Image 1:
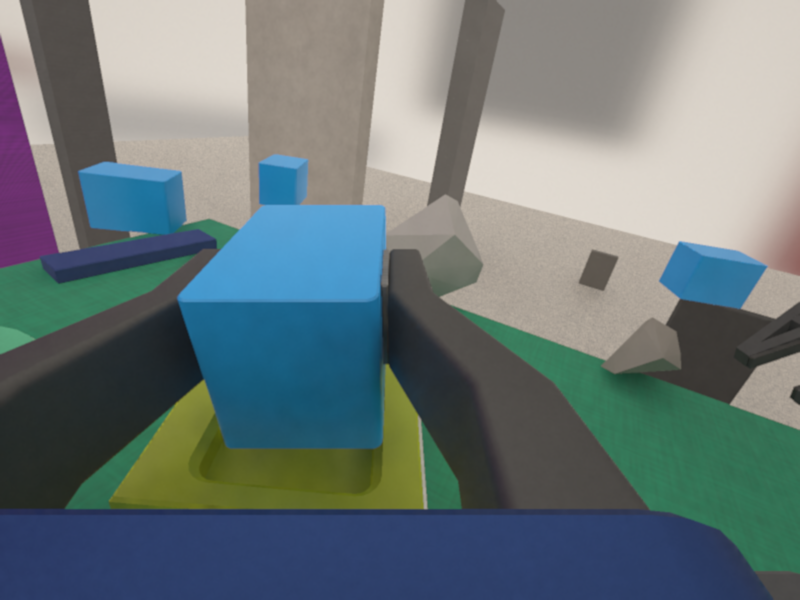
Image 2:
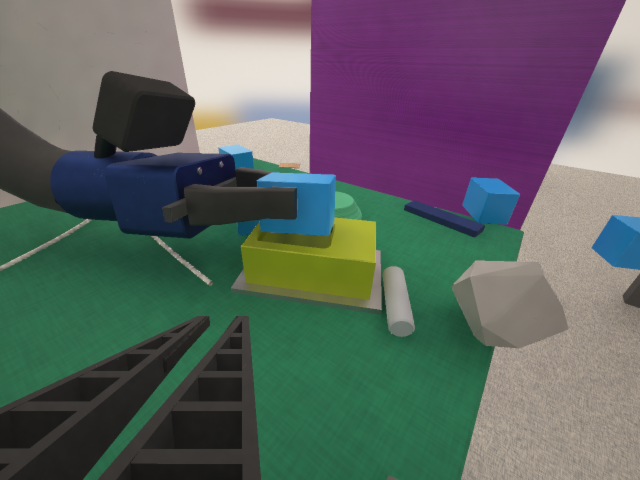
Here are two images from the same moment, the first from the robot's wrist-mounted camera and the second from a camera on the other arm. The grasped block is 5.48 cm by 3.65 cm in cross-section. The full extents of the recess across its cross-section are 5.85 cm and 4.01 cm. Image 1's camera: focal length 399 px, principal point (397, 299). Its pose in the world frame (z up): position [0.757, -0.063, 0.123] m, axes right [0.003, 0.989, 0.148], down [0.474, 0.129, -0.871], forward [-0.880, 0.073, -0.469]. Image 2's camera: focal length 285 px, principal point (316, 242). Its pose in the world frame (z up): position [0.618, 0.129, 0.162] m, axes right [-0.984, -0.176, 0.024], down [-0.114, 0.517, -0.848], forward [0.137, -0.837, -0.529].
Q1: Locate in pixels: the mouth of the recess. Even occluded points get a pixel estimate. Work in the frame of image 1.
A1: (308, 392)

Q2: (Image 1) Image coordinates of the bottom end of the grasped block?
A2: (321, 369)

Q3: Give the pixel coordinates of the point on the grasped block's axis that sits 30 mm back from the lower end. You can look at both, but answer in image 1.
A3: (310, 277)

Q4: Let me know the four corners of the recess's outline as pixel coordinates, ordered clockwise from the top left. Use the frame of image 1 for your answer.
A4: (267, 329), (381, 343), (372, 489), (191, 472)

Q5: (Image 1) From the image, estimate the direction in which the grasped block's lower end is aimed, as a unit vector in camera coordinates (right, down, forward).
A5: [0.00, 0.86, 0.51]

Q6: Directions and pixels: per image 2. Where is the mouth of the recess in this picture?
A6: (296, 231)

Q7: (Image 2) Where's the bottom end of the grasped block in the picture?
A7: (299, 226)

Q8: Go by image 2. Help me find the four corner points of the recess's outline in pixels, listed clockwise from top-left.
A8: (270, 217), (333, 223), (327, 247), (255, 239)

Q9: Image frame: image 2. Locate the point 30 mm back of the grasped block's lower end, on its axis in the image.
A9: (298, 190)

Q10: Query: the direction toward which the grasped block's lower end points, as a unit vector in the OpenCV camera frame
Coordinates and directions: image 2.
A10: [-0.01, 0.92, 0.39]

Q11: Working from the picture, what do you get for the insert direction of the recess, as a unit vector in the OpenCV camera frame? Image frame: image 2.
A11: [-0.02, 0.85, 0.53]

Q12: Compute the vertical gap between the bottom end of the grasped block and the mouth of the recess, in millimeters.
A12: 7 mm

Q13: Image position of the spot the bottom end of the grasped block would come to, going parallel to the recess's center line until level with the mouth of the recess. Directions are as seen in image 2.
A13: (299, 233)

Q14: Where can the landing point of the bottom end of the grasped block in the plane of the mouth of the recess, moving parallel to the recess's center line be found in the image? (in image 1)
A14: (320, 387)

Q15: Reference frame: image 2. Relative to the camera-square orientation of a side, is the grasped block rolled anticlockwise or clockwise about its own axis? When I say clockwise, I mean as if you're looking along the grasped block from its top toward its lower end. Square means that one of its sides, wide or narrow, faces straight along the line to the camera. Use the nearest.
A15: Clockwise

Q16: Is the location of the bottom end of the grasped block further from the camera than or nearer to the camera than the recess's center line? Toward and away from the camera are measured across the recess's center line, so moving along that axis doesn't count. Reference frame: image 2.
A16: Nearer

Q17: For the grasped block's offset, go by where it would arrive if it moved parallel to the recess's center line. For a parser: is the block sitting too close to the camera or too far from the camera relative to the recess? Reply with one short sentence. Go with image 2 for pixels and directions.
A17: It is too close to the camera.

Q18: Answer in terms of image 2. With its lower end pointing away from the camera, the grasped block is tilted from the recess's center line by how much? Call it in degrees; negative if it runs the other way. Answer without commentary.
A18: -9
